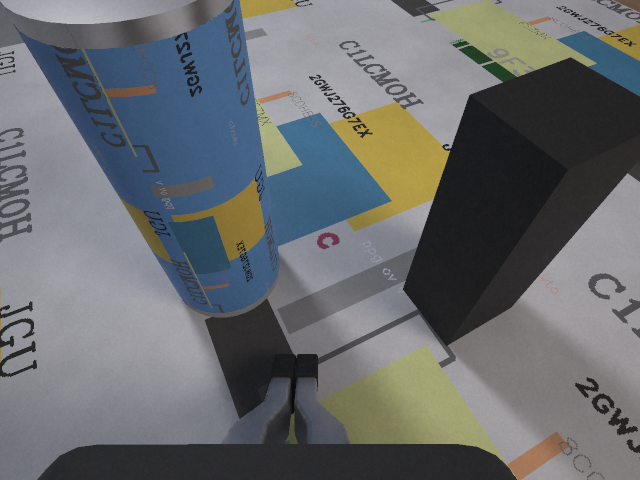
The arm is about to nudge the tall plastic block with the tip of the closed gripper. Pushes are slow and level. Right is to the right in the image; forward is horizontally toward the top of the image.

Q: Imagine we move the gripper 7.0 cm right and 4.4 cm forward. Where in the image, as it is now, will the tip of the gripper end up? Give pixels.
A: (447, 279)

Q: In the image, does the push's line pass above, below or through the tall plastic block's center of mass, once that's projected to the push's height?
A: Above it

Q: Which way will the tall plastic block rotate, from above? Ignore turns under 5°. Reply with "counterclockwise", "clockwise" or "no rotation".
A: clockwise
